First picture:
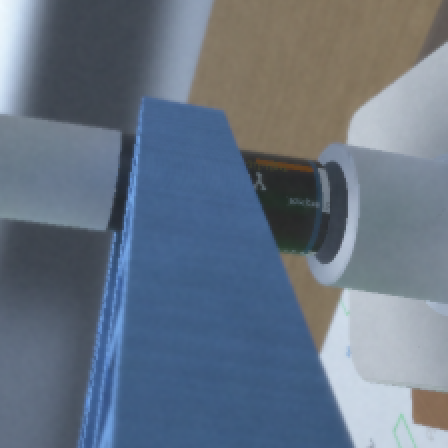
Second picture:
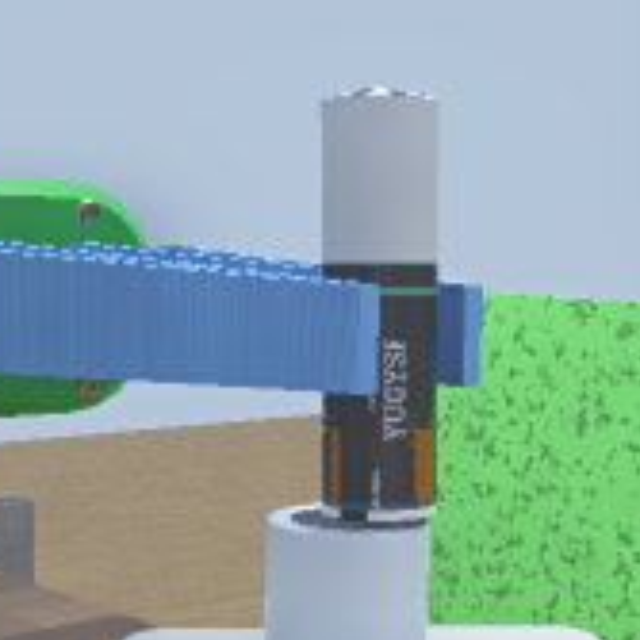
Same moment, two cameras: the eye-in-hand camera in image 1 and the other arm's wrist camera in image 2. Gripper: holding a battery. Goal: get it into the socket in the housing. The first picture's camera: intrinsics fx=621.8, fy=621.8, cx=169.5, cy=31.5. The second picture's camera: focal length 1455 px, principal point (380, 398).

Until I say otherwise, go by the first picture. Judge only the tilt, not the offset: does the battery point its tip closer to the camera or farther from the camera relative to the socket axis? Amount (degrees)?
Farther, 1.5 deg

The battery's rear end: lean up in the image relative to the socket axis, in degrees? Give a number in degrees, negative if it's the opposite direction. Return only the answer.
-1.4

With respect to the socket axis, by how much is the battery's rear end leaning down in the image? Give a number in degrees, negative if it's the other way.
1.4

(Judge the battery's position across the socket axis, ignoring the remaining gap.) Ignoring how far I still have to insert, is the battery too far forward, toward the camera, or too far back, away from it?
It's too far back.
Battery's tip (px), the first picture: (312, 207)
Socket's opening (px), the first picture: (327, 211)
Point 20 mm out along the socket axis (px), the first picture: (224, 194)
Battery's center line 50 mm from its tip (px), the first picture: (57, 172)
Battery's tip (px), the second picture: (379, 513)
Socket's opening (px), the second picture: (348, 518)
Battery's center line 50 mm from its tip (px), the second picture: (379, 196)
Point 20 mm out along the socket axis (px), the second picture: (351, 393)
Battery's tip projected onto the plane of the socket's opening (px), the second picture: (379, 520)
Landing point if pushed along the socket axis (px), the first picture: (317, 208)
